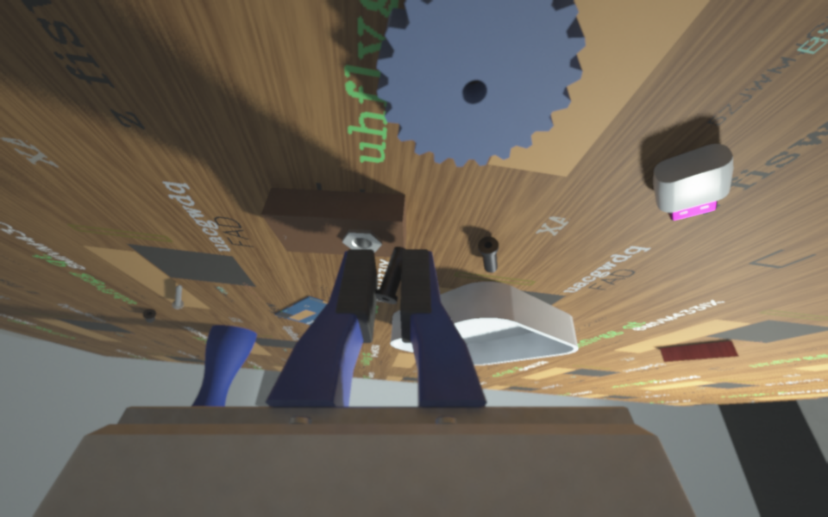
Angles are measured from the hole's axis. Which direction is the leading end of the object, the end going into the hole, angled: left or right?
right

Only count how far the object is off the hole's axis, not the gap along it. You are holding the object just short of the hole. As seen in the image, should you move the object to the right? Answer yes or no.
No

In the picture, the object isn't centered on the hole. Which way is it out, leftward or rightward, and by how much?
Rightward, 17 mm

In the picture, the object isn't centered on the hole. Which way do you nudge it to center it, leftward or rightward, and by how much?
Leftward, 17 mm

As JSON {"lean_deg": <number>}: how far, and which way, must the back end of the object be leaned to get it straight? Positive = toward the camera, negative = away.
{"lean_deg": 6}

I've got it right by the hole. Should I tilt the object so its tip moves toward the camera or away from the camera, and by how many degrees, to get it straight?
Tip away from the camera, 6°

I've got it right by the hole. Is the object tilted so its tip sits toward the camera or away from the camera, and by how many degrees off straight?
Tip toward the camera, 6°
